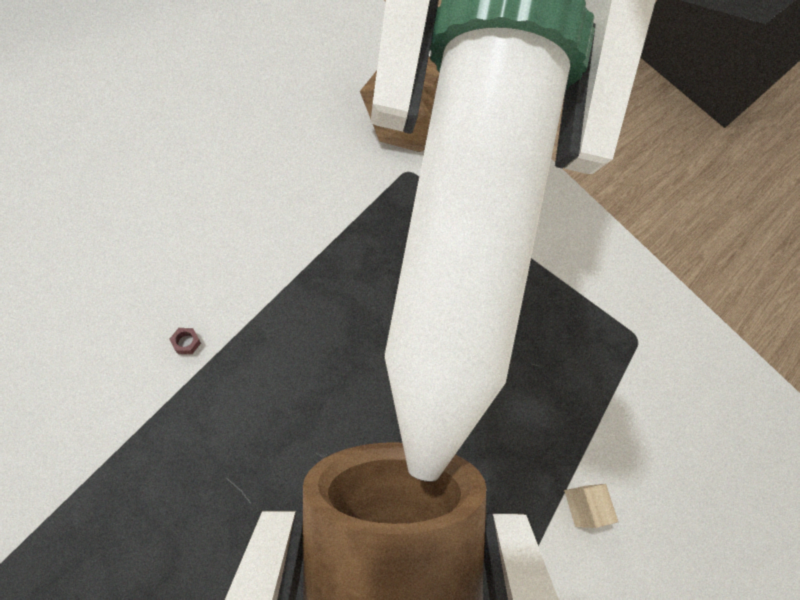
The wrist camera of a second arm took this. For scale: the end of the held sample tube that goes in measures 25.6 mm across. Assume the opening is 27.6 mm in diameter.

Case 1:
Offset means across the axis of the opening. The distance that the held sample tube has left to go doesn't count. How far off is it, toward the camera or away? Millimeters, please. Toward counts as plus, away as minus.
-1.3 mm
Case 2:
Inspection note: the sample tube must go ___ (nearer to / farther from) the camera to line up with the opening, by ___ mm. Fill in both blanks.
Nearer to, 1.3 mm
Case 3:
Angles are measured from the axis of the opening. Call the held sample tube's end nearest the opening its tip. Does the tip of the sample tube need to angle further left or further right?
Further right
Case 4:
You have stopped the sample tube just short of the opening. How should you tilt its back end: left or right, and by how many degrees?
Left, 10.0°
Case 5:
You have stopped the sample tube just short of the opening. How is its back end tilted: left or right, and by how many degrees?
Right, 10.0°
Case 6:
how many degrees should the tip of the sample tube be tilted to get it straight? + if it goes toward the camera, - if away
-4.5°
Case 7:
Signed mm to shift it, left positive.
6.0 mm
